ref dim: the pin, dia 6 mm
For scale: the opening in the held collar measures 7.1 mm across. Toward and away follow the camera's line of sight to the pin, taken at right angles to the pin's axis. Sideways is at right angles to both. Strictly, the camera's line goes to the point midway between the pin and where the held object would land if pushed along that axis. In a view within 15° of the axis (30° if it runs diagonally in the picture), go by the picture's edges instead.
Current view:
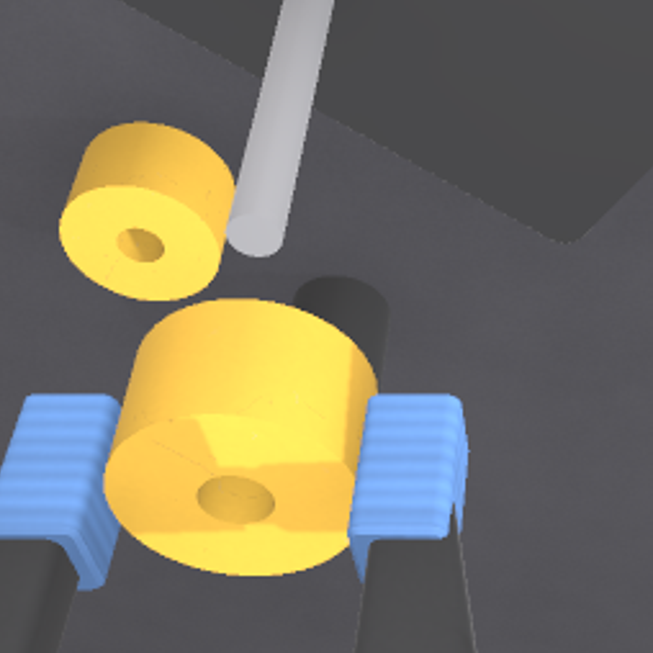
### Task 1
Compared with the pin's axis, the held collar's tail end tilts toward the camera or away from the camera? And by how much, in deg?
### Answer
Toward, 2 deg

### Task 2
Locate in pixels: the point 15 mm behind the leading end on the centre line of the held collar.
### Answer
[236, 499]

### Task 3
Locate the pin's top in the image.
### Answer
[254, 236]

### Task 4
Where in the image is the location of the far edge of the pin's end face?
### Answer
[250, 255]

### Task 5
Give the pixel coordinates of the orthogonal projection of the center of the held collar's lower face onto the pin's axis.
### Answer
[222, 370]

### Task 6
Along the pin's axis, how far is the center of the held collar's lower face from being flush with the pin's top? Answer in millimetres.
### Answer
20 mm

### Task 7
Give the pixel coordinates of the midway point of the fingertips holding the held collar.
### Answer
[252, 424]

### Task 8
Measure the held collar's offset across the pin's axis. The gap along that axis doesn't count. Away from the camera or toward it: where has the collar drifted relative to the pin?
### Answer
Away from it

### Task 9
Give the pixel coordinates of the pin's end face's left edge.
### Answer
[225, 229]

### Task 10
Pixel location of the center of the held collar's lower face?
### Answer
[258, 383]

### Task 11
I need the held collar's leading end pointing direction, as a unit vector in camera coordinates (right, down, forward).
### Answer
[-0.04, -0.75, 0.66]

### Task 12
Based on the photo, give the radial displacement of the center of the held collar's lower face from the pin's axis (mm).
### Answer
4 mm

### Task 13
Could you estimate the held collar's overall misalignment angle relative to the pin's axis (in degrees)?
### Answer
2 deg
